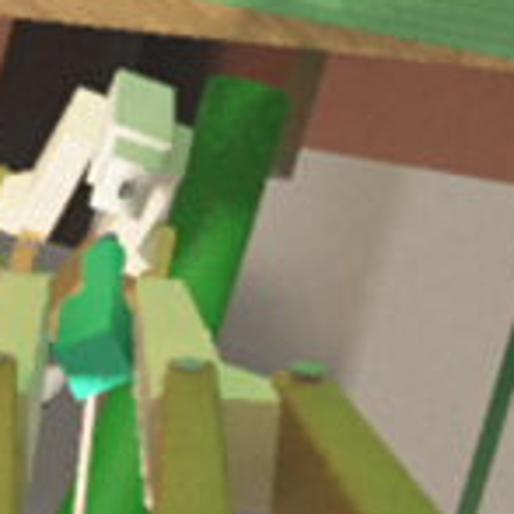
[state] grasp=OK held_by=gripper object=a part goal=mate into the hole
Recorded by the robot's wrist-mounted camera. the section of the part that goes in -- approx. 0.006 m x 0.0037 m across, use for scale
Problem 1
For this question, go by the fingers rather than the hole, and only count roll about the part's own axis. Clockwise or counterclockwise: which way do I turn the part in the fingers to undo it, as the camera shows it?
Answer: clockwise

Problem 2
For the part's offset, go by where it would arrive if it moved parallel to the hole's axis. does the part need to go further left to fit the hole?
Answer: no

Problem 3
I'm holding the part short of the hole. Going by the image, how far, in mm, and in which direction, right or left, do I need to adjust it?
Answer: 3 mm, right

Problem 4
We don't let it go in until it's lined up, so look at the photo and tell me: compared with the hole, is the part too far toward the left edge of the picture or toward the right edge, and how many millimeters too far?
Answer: Toward the left edge, 3 mm

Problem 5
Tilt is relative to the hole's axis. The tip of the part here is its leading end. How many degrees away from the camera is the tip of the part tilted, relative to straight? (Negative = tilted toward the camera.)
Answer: 14°

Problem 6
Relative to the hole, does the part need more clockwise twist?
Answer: No.

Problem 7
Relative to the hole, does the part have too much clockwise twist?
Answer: Yes.
